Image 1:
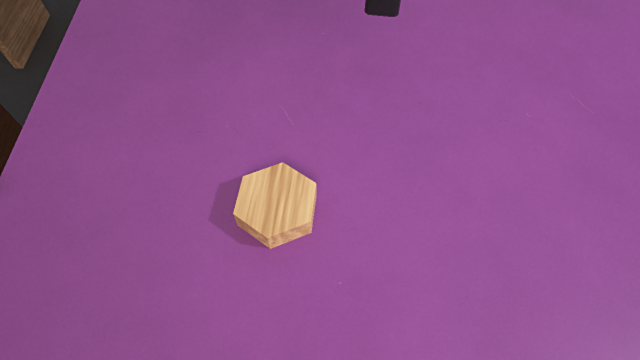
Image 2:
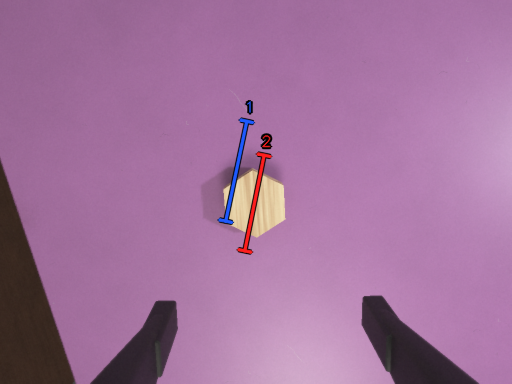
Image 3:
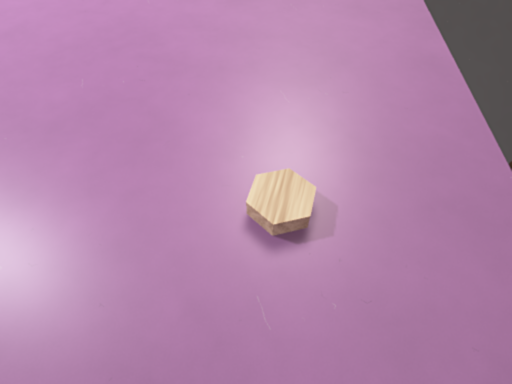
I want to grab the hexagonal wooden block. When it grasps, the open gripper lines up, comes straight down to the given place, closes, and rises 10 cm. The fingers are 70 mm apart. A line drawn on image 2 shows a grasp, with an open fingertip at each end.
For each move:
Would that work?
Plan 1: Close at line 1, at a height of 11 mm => No
